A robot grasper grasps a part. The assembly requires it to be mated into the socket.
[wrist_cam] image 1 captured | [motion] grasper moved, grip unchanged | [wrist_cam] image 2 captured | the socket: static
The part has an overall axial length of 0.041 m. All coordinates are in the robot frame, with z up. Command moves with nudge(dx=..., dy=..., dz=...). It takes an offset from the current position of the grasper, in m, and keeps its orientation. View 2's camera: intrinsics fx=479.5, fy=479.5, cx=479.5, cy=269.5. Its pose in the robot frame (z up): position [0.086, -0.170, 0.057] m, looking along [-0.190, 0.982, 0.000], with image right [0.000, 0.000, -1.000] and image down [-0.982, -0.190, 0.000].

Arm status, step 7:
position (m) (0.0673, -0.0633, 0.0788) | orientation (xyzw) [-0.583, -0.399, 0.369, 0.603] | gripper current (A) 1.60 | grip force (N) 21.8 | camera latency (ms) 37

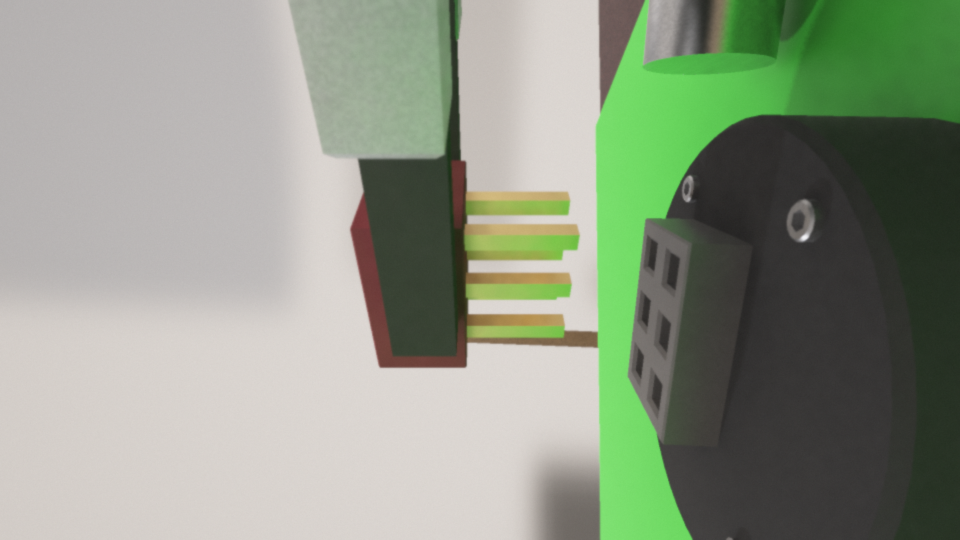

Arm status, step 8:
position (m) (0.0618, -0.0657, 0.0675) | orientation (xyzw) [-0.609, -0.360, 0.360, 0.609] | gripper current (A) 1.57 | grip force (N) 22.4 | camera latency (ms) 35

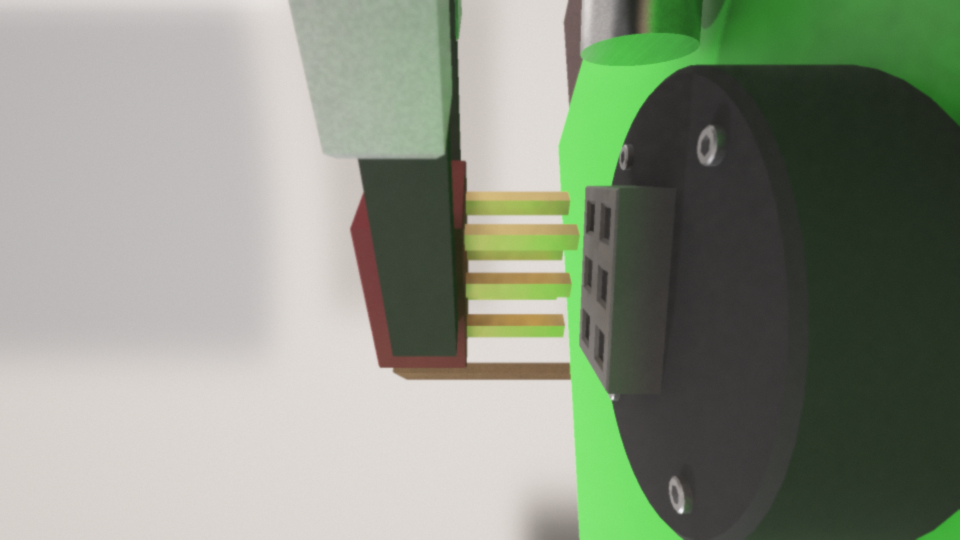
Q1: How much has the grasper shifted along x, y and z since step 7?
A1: (-0.0055, -0.0024, -0.0113)

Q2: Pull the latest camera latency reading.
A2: 35 ms

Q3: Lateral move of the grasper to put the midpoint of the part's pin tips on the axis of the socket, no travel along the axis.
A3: nudge(dx=-0.0017, dy=-0.0062, dz=0.0000)
